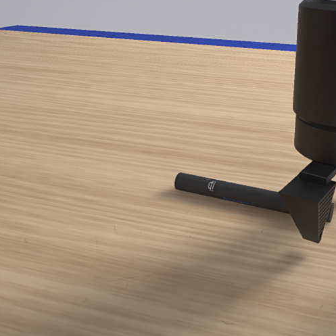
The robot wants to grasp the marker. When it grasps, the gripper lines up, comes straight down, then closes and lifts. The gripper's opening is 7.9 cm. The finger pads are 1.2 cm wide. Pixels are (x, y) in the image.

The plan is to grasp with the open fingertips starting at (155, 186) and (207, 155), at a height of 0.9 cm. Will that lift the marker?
No.
